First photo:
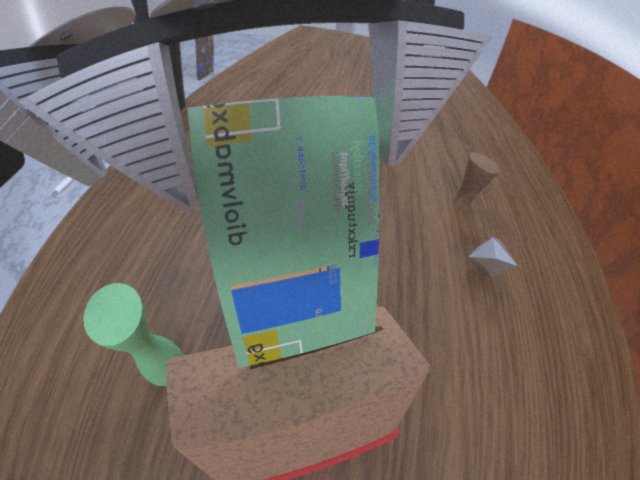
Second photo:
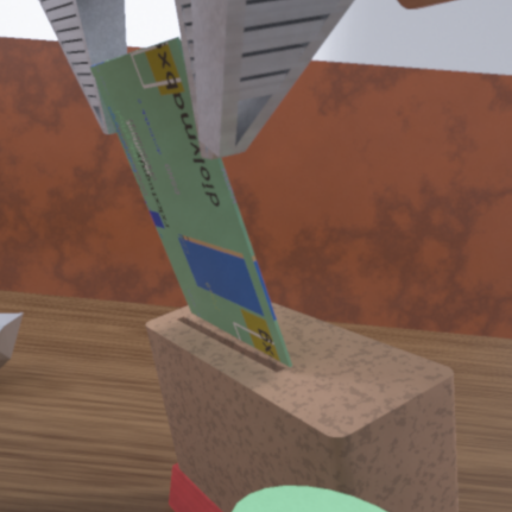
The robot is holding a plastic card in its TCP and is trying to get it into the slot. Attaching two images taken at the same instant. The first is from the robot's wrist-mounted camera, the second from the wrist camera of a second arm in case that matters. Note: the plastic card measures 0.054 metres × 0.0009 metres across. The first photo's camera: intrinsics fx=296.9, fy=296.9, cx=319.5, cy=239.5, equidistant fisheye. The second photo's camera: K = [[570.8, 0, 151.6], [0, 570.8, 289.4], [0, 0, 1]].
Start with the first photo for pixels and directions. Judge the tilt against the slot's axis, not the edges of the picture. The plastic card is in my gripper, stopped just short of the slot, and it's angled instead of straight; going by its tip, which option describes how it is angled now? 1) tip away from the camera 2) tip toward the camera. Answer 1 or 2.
2
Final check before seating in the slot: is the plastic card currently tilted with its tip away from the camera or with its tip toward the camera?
It is tilted with its tip 10° toward the camera.
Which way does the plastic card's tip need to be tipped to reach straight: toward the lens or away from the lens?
Away from the lens, by 10°.
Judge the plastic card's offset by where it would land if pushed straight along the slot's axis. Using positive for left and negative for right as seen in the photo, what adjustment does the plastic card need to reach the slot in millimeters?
-3.9 mm
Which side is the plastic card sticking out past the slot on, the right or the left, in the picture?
left
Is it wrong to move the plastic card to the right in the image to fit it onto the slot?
No
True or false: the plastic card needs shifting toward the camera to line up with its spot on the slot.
False
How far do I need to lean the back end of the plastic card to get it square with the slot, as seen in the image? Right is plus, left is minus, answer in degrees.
4°
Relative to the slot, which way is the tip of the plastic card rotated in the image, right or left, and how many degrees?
Right, 4 degrees
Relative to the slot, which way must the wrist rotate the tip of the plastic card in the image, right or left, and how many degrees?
Left, 4 degrees
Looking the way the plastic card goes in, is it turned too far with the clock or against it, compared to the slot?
With it
